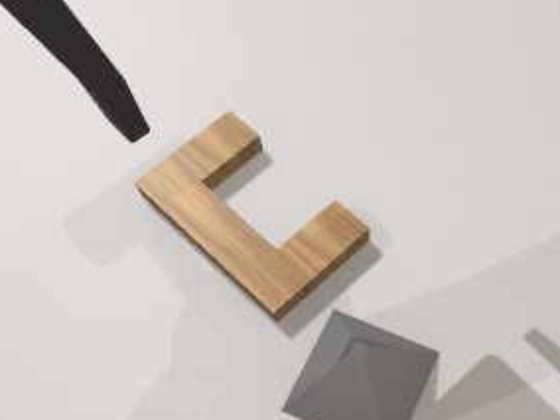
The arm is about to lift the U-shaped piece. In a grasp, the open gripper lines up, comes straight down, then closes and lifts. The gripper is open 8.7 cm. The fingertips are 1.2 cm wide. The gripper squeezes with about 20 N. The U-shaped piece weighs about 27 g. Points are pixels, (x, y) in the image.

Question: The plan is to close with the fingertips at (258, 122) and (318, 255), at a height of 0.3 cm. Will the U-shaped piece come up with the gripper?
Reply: No.
